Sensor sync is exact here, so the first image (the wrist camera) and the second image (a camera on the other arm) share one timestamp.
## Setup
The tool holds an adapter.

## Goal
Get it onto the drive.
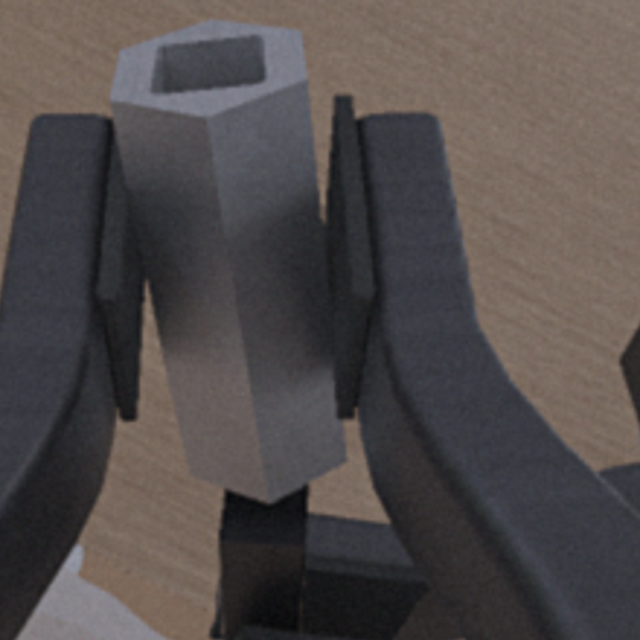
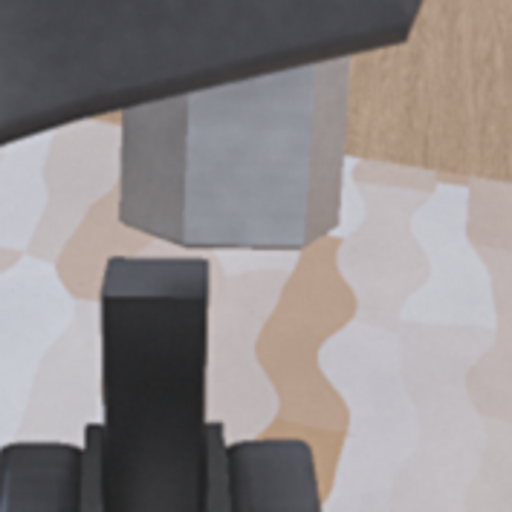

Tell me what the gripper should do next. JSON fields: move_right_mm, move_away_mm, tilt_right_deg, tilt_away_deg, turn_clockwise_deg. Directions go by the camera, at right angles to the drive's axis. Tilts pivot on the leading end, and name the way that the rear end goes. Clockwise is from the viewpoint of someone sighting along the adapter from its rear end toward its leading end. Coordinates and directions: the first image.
{"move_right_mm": -0.2, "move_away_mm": -4.4, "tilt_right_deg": 7, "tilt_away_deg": -2, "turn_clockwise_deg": 6}
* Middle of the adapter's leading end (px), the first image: [267, 441]
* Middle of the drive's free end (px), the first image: [264, 510]
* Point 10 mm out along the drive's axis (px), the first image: [265, 422]
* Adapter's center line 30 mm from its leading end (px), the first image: [213, 94]
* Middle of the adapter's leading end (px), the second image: [230, 227]
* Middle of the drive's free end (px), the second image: [156, 276]
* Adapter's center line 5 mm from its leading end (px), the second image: [234, 144]
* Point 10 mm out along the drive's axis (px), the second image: [156, 114]
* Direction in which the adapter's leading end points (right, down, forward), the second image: [-0.03, 0.97, 0.26]
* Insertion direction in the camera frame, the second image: [0.00, 0.93, 0.37]
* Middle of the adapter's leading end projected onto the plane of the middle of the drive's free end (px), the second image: [229, 276]
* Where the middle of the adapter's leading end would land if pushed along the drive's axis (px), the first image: [267, 467]
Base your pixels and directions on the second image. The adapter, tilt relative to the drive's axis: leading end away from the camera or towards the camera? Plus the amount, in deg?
Towards, 7 degrees
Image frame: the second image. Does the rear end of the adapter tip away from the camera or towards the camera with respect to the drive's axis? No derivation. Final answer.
Away
